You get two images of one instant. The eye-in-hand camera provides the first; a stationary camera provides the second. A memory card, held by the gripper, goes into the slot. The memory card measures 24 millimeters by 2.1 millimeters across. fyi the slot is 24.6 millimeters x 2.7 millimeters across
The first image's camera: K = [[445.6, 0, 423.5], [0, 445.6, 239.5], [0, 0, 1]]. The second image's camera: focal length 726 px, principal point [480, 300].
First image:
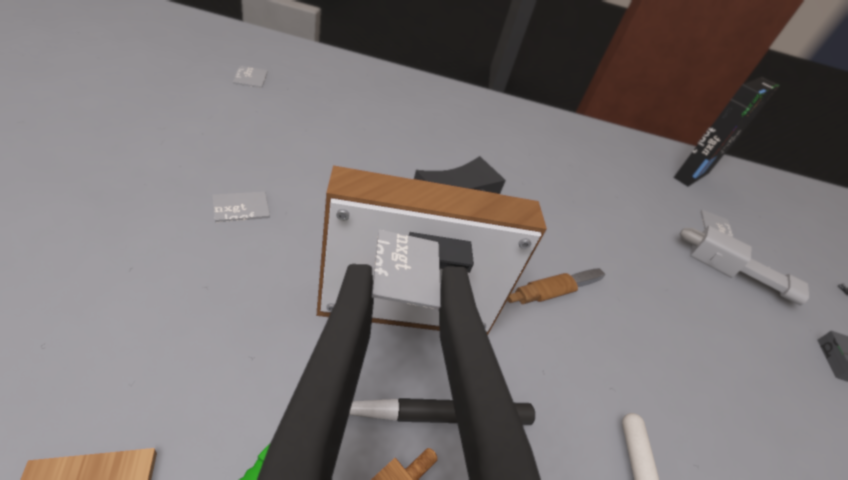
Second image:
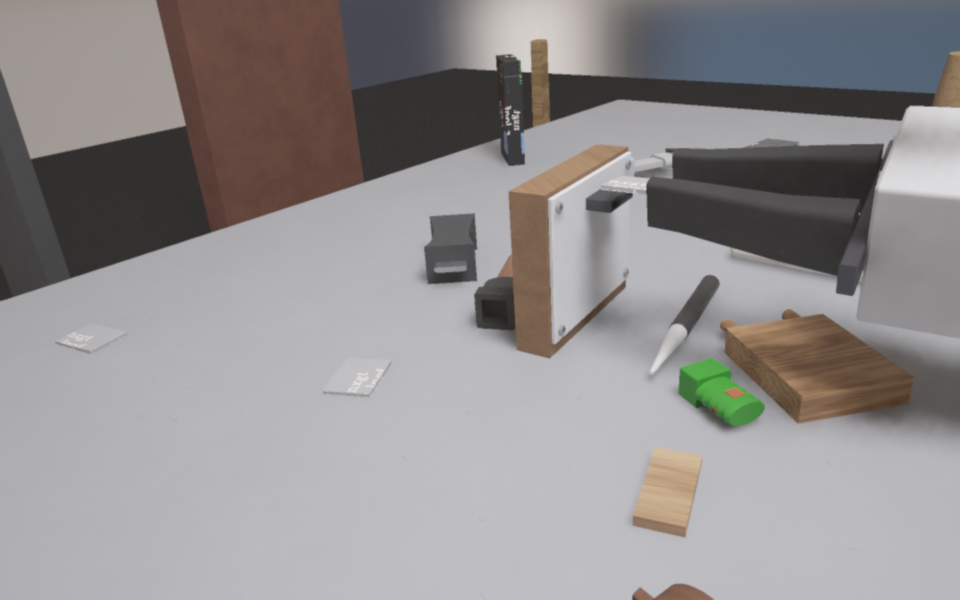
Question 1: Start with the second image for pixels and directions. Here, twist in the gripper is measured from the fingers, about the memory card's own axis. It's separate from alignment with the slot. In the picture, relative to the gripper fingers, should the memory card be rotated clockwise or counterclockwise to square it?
It should be rotated counterclockwise.

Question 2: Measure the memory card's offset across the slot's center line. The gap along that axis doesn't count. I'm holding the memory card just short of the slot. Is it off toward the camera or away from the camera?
It's off toward the camera.

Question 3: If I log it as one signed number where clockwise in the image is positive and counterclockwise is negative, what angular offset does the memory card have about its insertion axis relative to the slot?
5°

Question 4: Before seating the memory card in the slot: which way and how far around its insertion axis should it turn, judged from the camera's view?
counterclockwise 5°

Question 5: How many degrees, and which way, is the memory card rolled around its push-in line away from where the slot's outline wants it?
5° clockwise.

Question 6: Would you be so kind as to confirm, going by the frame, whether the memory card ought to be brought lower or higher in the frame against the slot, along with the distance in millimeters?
Lower, 8 mm

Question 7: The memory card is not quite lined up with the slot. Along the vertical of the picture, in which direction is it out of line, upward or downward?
Upward
